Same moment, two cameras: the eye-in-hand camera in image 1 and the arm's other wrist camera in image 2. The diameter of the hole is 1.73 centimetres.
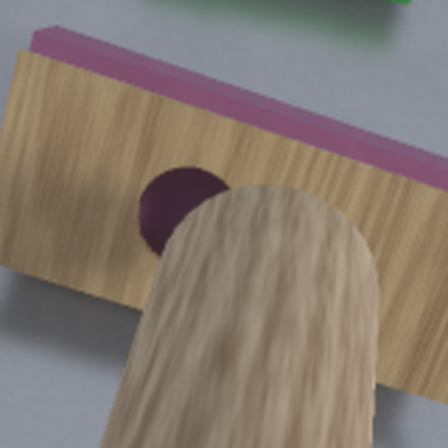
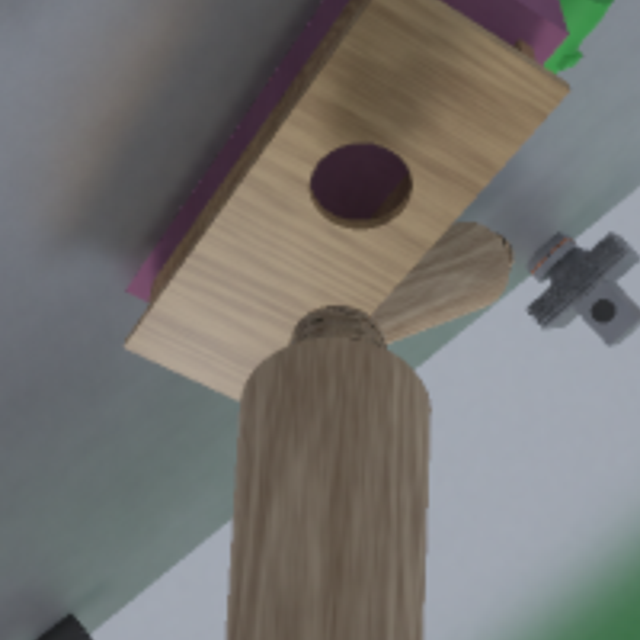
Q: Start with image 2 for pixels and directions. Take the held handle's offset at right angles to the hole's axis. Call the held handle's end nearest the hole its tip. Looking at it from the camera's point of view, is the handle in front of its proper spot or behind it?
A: behind

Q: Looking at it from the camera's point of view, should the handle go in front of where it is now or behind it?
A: front

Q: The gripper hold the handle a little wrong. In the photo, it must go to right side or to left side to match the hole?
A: Right side

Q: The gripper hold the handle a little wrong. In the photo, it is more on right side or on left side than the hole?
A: Left side

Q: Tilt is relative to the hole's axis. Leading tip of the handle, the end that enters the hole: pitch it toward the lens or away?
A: Toward the lens

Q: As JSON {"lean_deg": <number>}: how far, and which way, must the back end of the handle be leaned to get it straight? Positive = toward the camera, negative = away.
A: {"lean_deg": -4}
